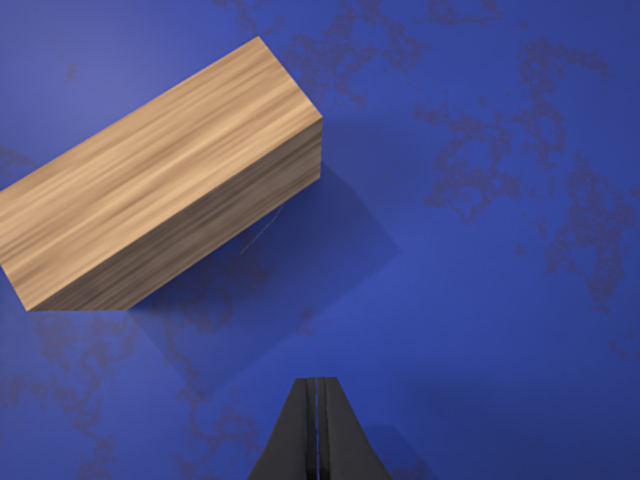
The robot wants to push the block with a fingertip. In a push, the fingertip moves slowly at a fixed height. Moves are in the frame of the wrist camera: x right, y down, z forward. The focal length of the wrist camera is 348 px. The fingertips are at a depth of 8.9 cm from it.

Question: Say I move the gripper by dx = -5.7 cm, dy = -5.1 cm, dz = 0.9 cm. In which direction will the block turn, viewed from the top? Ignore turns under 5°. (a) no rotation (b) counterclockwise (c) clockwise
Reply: c
